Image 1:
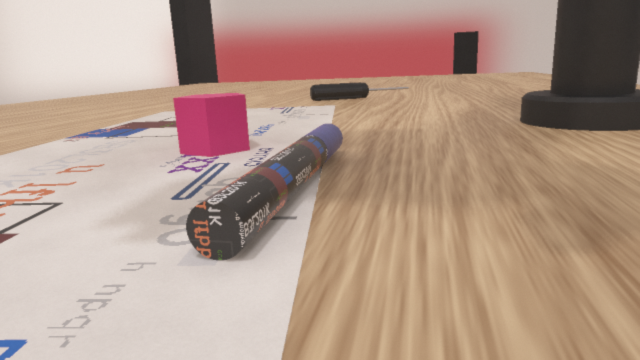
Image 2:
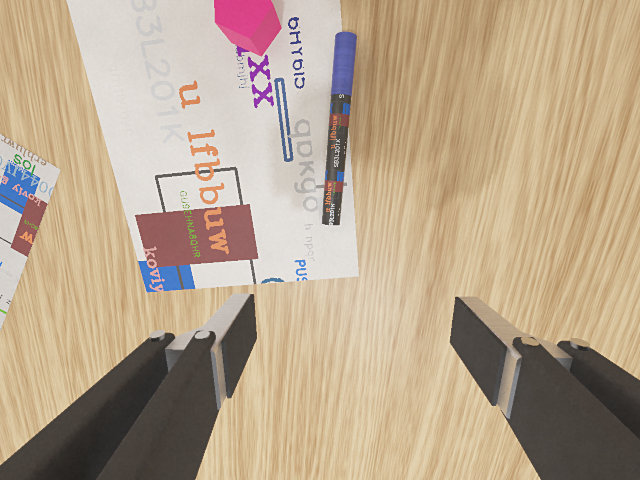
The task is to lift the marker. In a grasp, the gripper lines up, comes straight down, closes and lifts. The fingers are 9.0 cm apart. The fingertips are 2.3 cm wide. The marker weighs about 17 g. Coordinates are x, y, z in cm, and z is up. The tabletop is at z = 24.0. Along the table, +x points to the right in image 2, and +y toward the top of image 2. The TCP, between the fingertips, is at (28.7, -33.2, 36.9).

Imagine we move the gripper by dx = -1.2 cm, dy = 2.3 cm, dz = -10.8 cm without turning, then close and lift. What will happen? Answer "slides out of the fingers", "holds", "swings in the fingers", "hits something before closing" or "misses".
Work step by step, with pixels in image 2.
Open fingertips: (274, 223) and (385, 223)
Their height above the table: 2.2 cm
Way in: clear.
Between the pads: nothing. They close 0.5 cm short of it.
Answer: misses
